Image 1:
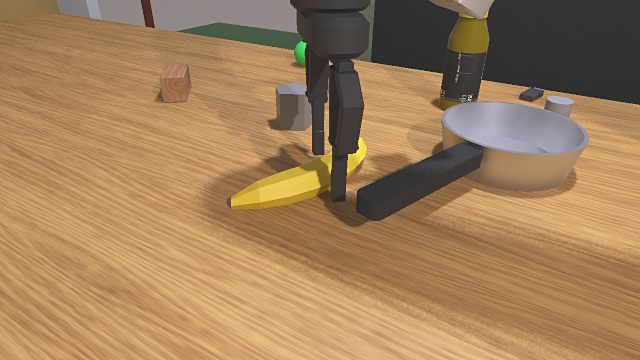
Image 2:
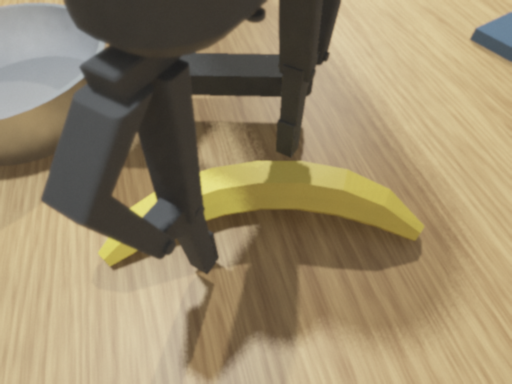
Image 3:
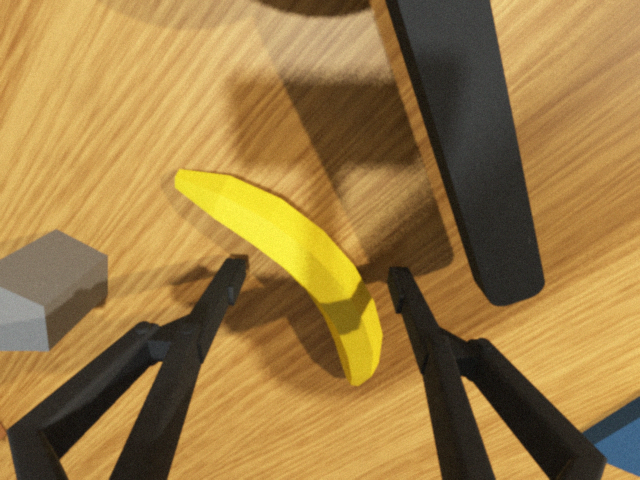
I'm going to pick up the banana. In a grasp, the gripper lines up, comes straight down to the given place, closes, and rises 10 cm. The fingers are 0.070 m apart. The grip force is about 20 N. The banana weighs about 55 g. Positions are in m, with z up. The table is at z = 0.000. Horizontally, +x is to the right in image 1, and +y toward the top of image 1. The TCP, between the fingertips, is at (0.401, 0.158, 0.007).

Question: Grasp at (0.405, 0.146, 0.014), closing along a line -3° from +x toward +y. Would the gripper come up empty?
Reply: Yes.
